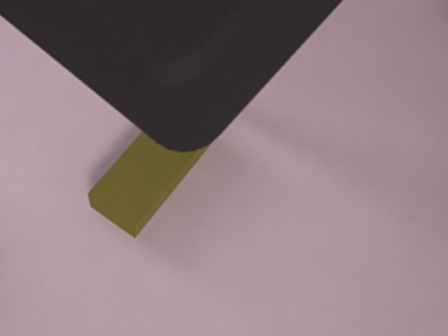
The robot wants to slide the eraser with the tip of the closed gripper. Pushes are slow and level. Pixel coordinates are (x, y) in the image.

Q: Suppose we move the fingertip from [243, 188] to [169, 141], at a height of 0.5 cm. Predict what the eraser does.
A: It slides, and turns counterclockwise by about 35° (seen from above).
